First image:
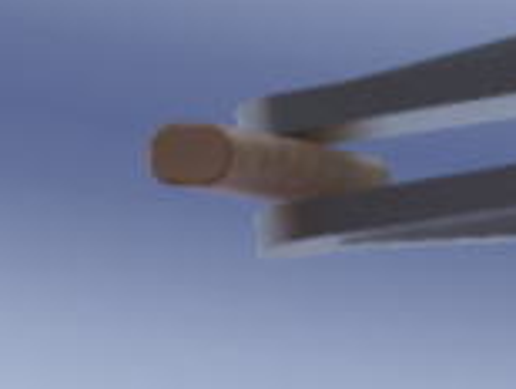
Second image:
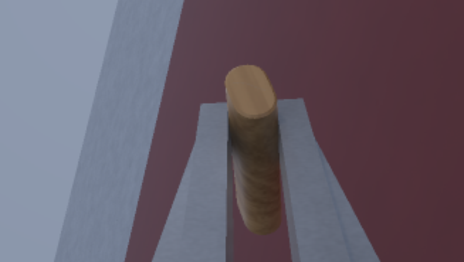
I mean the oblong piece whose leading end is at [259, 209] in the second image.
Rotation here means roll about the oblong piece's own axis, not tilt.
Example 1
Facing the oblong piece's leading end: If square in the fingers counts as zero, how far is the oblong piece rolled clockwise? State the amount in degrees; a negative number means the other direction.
15.7
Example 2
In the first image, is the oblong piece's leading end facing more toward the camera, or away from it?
toward
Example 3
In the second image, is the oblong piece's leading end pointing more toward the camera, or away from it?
away
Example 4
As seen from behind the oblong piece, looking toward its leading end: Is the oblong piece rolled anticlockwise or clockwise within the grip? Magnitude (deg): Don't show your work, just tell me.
anticlockwise, 15.7 degrees
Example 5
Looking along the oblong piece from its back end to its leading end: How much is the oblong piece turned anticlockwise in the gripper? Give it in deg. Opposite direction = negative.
15.7
